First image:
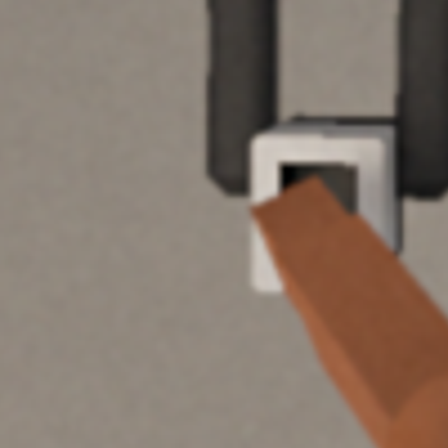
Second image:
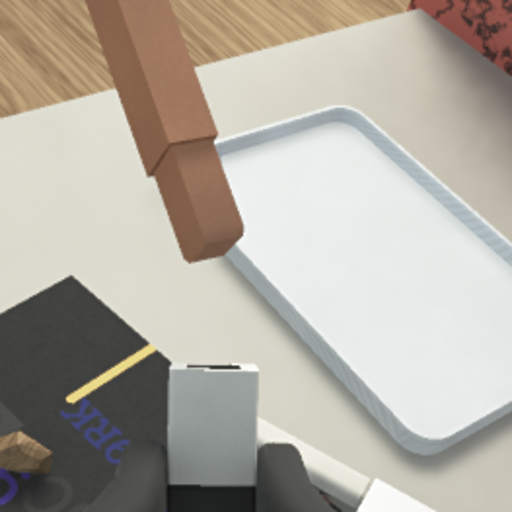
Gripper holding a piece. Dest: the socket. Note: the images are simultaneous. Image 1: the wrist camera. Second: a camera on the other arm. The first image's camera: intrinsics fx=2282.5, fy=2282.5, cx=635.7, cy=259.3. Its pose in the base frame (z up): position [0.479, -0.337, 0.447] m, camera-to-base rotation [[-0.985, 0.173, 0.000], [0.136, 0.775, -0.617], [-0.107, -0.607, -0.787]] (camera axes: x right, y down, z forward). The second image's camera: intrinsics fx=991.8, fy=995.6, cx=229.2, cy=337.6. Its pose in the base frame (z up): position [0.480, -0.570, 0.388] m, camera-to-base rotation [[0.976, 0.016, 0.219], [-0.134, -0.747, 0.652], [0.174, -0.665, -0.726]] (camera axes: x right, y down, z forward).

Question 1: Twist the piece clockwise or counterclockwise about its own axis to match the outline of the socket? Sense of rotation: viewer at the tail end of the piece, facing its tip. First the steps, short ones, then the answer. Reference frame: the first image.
Across its tip, its midline runs from [267, 244] to [327, 218]
Matched to the socket, that would run from [265, 233] to [329, 229]
So it's rolled about 22° counterclockwise
Final answer: Clockwise
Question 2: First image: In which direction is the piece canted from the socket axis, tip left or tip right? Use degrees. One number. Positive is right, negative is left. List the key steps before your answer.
Tip at [297, 231]
30 mm back along its center line: [390, 356]
If it were straight, that would be at [249, 281]
The difference has a component of 136.1 px right
At about 13.13 px/mm, that's 136.1 / 13.13 = 10.4 mm
Its tail end leans asin(10.4 / 30) = 20° that way, so its tip points left
Final answer: -20
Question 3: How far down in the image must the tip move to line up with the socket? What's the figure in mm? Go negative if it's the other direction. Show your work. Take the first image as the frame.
Tip at [297, 231], socket at [317, 215]
Gap along the axis ≈ 16.7 mm
Pushed straight in, it lands at [318, 209]
Its miss has a component of 6.0 px up in the image
Scale that way ≈ 10.36 px/mm
Offset = 6.0 / 10.36 = 0.6 mm
Final answer: 0.6
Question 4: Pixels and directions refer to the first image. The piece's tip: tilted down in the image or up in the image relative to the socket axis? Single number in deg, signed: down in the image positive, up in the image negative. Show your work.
Tip at [297, 231]
30 mm back along its center line: [390, 356]
If it were straight, that would be at [249, 281]
The difference has a component of 80.8 px down in the image
At about 12.91 px/mm, that's 80.8 / 12.91 = 6.3 mm
Its tail end leans asin(6.3 / 30) = 12° that way, so its tip points up in the image
Final answer: -12
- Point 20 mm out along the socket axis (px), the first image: [291, 242]
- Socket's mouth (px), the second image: [213, 366]
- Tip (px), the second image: [215, 249]
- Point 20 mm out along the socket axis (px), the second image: [217, 227]
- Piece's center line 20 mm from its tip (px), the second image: [170, 124]
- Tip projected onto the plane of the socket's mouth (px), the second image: [213, 366]
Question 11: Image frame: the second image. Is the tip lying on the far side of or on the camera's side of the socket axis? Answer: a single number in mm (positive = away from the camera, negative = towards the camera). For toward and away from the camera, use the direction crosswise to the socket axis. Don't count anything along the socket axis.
-0.6
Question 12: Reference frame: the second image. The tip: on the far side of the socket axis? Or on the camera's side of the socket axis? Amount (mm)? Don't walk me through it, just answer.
0.6 mm to the camera's side
